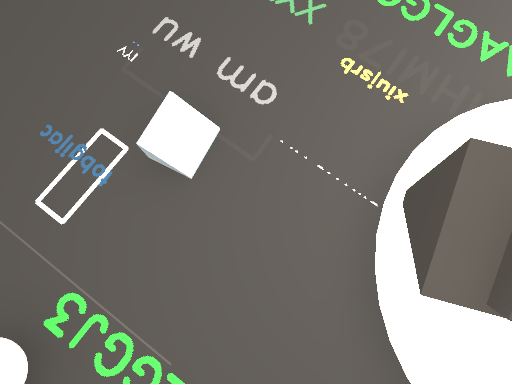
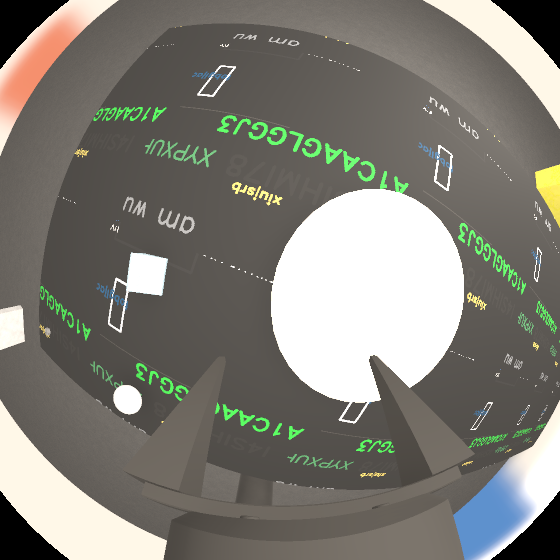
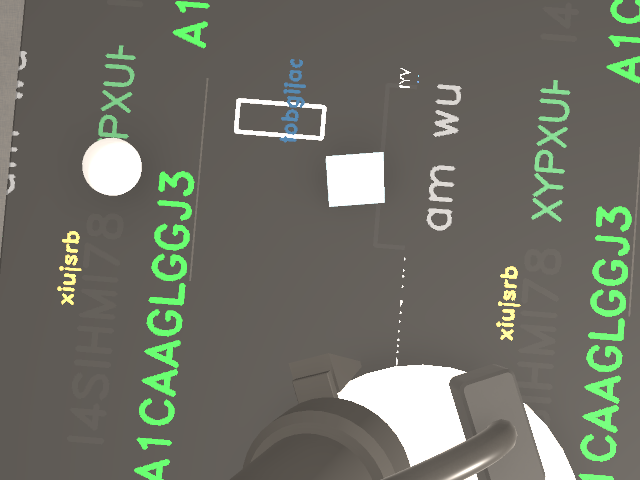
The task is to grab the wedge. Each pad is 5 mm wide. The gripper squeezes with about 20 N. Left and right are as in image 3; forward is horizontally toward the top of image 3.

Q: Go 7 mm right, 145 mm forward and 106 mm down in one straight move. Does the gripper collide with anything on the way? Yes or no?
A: Yes
